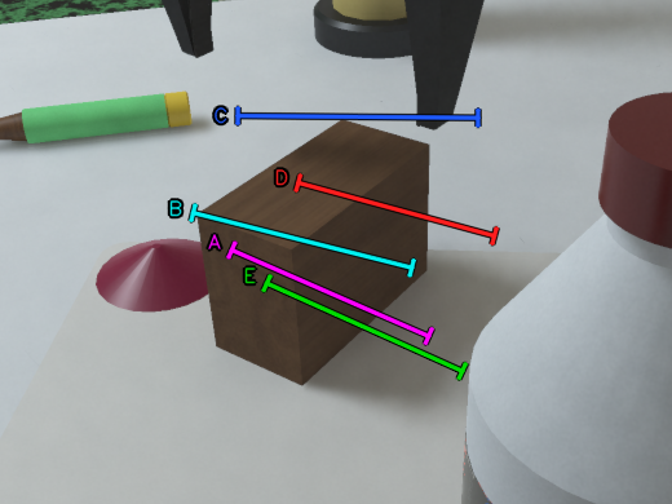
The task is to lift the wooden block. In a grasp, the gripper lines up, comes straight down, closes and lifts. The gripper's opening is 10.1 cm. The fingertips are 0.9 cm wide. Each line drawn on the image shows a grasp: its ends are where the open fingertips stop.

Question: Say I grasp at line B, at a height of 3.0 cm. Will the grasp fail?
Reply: No.
